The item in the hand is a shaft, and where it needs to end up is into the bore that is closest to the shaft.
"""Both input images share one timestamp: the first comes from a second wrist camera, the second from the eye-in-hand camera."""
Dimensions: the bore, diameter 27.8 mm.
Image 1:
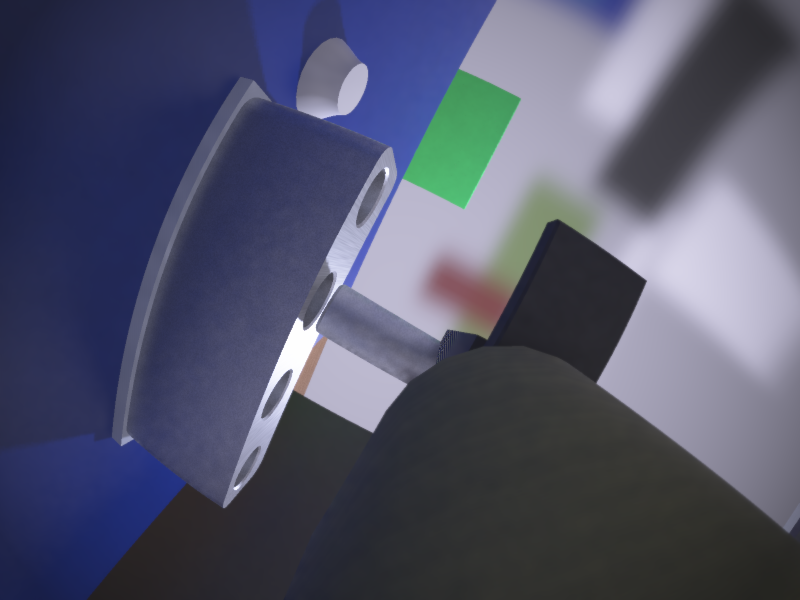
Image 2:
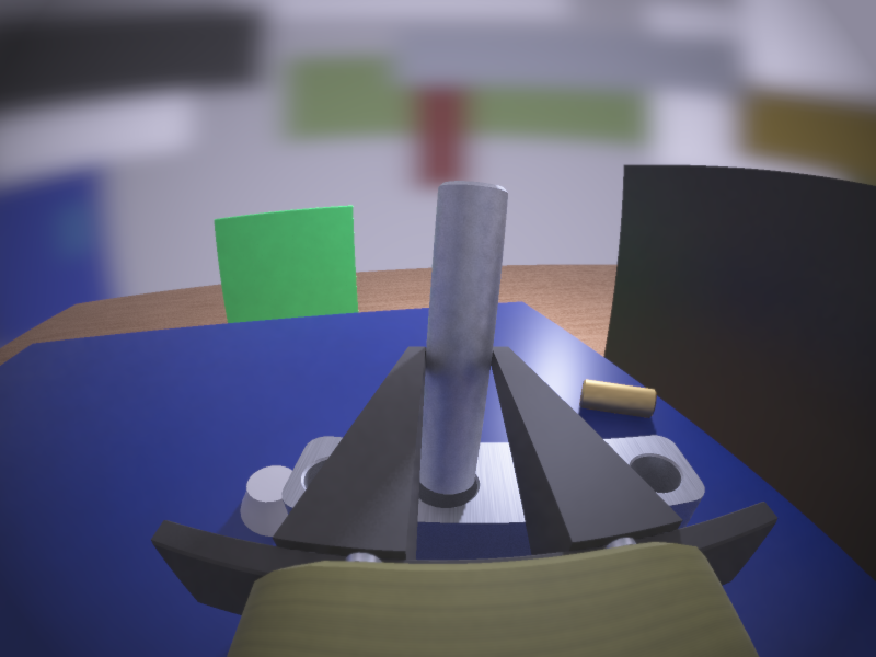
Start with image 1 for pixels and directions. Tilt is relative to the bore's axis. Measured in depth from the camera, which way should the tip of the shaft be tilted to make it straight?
Away from the camera

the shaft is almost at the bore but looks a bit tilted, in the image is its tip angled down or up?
its tip is angled up.

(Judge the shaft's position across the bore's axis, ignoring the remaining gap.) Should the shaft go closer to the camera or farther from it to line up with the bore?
Farther

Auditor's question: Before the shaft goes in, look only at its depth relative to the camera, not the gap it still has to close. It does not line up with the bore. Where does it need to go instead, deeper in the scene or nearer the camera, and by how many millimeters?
Deeper in the scene, 1.7 mm

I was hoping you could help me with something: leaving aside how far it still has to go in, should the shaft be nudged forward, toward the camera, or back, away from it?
back
